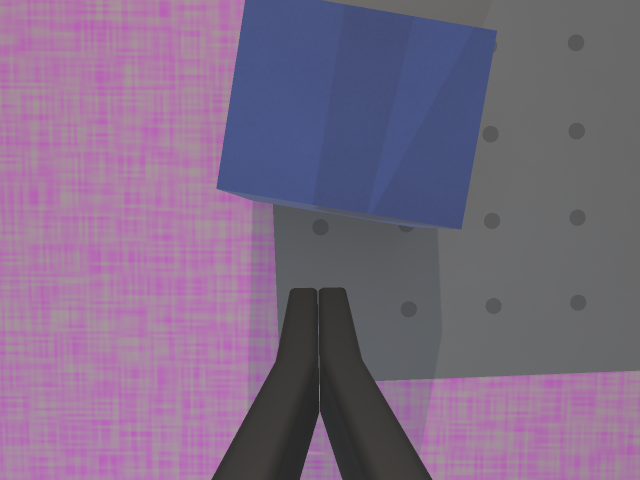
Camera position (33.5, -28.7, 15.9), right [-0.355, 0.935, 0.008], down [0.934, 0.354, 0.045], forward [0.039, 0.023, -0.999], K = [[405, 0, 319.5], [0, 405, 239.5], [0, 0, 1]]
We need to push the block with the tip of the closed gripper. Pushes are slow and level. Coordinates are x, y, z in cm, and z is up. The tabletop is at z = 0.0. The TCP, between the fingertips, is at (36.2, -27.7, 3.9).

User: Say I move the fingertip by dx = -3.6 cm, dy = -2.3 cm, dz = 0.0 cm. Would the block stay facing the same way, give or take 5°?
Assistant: No.

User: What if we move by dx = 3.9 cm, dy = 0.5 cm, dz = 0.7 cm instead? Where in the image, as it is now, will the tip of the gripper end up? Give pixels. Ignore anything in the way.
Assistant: (286, 455)

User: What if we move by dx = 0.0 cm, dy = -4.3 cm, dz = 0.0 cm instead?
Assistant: (184, 267)

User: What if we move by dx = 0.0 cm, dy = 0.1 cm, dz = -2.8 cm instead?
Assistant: (320, 300)
